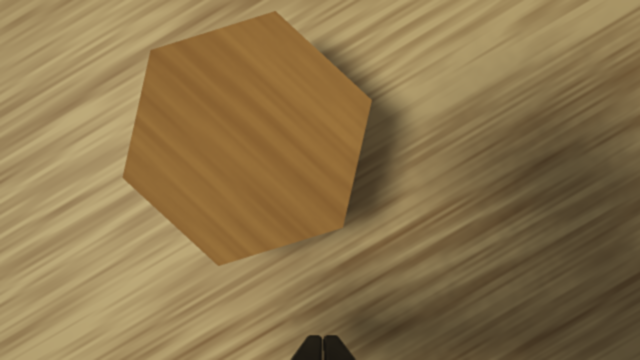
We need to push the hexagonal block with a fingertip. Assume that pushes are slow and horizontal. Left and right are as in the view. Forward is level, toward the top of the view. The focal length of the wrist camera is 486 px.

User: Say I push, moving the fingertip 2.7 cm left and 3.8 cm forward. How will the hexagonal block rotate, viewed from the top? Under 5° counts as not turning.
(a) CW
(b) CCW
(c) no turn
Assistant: a

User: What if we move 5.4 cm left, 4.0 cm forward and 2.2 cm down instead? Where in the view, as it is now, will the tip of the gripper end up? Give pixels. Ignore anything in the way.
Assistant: (141, 191)

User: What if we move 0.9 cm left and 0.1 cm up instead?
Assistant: (285, 356)

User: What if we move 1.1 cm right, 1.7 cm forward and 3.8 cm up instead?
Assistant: (383, 339)

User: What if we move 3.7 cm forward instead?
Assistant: (322, 209)
